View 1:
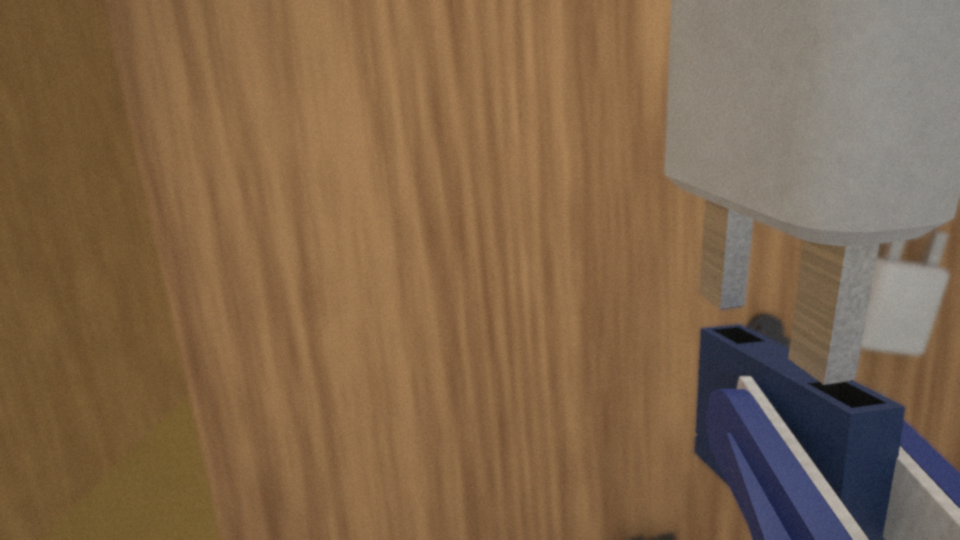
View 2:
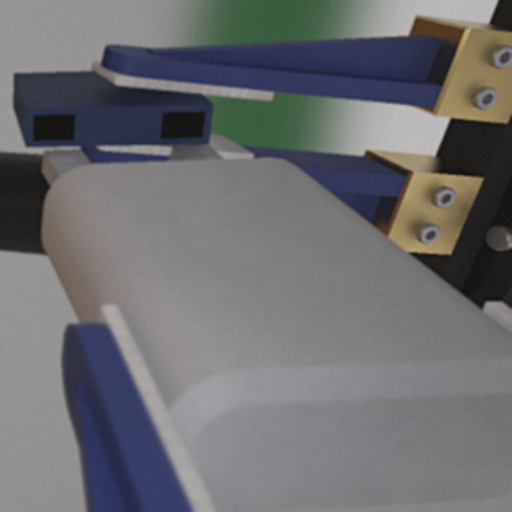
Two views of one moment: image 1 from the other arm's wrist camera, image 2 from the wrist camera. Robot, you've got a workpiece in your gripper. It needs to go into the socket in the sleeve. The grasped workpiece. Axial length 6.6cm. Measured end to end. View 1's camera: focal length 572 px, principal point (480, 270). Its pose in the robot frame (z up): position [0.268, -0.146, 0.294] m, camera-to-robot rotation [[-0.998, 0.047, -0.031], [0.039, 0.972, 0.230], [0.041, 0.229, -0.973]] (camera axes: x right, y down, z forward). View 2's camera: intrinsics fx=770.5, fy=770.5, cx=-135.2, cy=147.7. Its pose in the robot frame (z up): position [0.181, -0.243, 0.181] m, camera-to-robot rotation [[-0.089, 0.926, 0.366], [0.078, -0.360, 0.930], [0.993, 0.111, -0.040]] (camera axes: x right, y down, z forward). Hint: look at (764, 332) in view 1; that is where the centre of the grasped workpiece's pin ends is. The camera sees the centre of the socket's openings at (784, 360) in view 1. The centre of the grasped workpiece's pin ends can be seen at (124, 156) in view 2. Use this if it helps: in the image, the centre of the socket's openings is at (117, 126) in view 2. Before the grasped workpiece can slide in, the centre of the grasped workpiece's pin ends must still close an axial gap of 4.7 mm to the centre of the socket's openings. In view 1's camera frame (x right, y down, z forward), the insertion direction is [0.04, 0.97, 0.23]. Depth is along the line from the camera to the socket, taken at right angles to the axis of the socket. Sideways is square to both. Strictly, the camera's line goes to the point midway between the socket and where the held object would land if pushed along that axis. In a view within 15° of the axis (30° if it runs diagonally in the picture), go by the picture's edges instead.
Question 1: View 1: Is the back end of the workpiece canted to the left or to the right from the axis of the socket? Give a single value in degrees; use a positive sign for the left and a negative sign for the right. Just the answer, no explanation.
-2
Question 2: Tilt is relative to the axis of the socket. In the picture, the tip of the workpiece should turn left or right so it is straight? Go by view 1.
right
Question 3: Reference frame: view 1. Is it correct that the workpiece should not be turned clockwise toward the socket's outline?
Yes
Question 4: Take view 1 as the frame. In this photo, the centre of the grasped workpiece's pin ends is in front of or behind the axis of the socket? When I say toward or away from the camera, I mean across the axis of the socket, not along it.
In front
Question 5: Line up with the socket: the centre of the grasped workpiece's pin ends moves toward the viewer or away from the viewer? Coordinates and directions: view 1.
Away
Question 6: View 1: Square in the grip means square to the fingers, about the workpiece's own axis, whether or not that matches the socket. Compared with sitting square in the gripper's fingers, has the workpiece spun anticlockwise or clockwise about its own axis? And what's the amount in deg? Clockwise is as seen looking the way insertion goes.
0°
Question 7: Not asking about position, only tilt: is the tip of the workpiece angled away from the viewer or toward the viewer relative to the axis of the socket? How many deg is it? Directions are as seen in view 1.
Away, 7°
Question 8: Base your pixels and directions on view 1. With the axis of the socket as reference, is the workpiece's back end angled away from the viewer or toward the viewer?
Toward
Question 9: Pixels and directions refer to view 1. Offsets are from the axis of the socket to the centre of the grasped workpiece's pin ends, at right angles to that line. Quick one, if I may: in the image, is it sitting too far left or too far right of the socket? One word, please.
left
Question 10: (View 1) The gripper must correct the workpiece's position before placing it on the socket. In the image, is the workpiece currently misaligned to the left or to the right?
To the left
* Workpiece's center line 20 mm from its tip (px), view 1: (779, 192)
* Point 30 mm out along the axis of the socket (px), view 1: (803, 145)
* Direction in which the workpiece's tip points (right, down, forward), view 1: [0.07, 0.93, 0.35]
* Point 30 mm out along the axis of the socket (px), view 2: (166, 198)
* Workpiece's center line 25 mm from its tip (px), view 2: (185, 230)
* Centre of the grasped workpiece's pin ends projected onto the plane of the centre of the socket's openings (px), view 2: (117, 147)
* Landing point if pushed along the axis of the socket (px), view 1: (761, 363)
